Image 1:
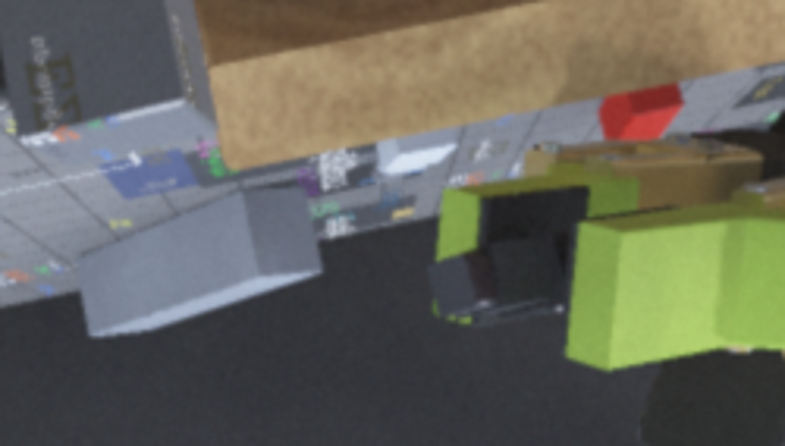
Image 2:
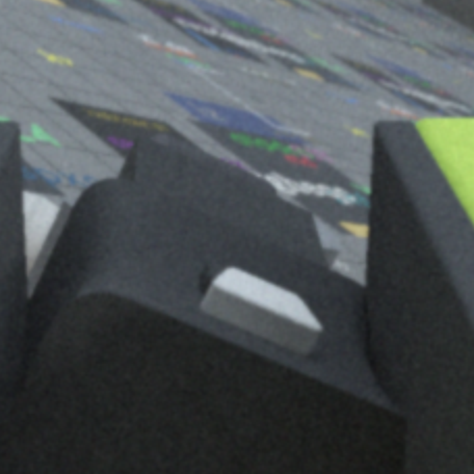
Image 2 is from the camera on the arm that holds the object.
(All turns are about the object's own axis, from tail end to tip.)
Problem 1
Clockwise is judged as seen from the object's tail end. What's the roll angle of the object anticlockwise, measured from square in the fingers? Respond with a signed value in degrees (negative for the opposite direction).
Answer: -26
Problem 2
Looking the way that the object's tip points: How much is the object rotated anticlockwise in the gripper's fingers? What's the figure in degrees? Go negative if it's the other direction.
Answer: -26
